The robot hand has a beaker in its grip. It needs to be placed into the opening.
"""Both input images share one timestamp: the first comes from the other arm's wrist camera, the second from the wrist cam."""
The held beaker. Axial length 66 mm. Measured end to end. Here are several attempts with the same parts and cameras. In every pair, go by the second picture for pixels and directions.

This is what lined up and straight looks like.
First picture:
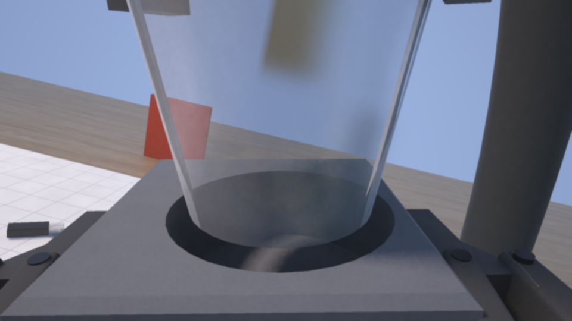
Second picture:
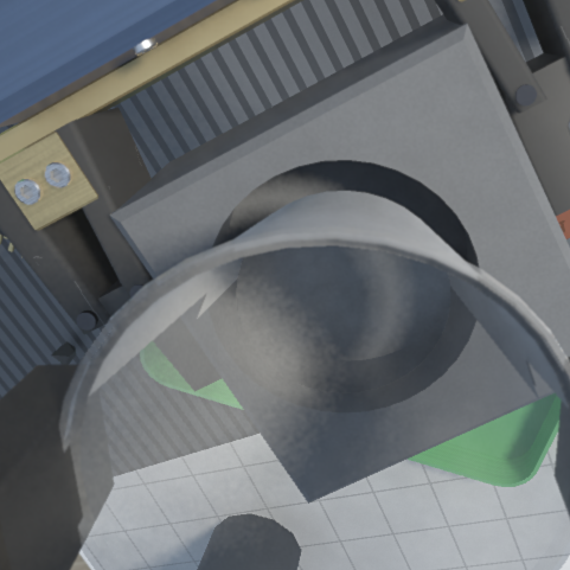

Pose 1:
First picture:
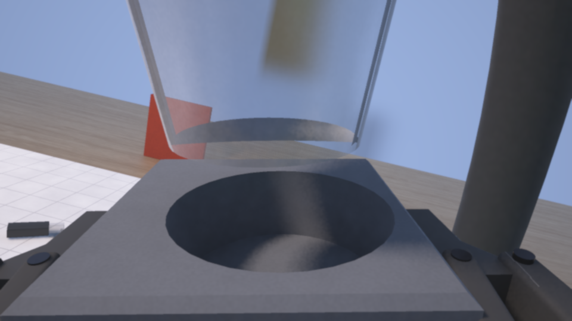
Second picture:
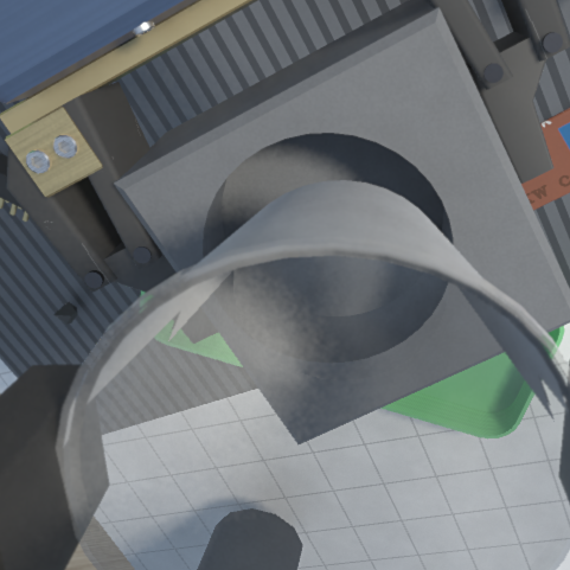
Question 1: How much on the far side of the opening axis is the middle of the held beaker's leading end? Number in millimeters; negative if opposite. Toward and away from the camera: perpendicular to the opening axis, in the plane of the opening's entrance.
-1.5
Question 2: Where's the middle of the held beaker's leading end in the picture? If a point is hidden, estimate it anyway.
(342, 287)
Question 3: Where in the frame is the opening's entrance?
(329, 255)

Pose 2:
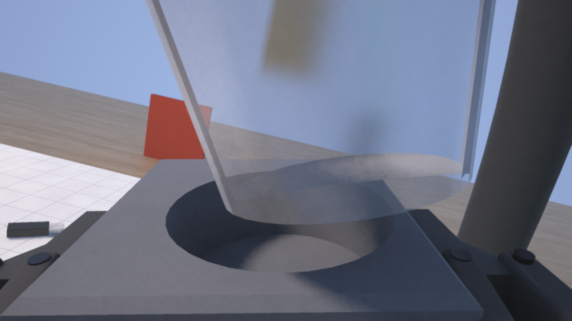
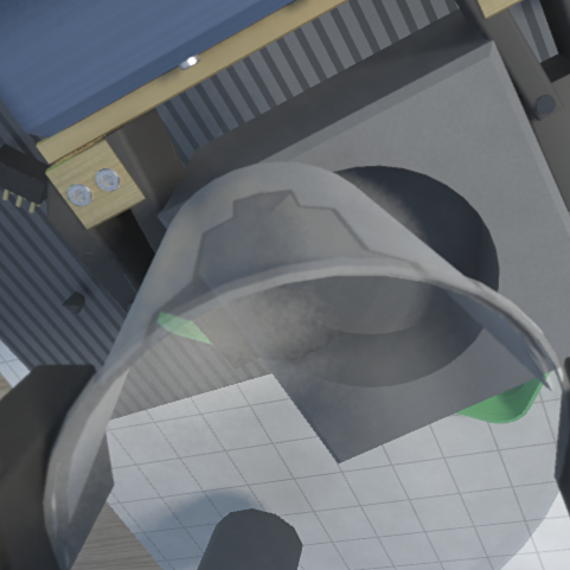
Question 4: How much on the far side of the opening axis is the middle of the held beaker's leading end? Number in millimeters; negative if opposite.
-12.1
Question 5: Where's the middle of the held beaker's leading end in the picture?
(278, 268)
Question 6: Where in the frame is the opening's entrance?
(374, 284)

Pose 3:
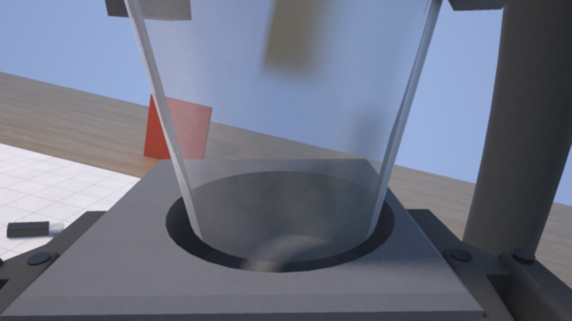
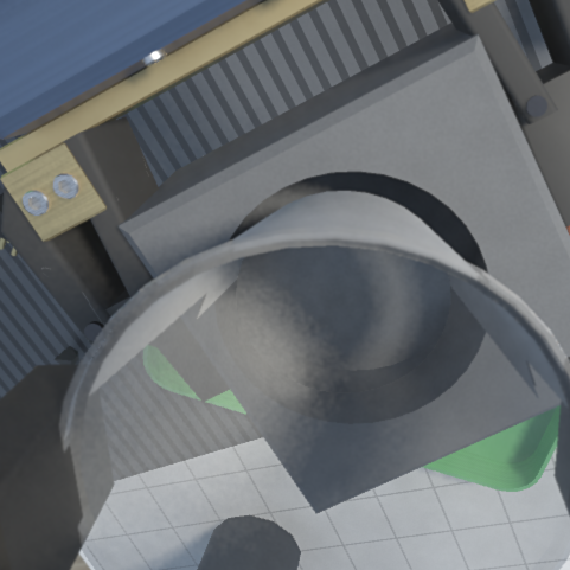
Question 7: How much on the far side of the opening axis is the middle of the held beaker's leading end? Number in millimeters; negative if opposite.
-1.9
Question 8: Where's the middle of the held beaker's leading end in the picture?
(344, 297)
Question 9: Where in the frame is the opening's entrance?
(353, 305)

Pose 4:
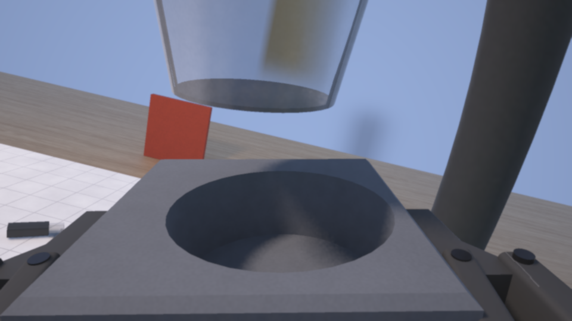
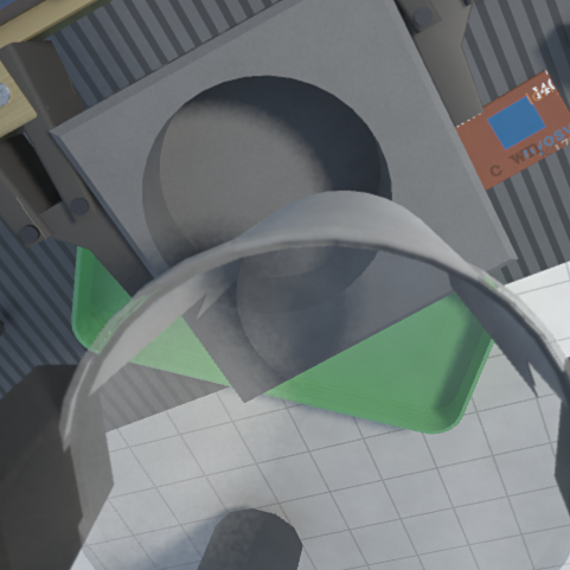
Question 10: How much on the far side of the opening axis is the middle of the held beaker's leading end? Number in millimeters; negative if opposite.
15.1
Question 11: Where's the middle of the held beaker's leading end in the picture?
(344, 297)
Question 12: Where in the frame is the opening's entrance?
(270, 201)
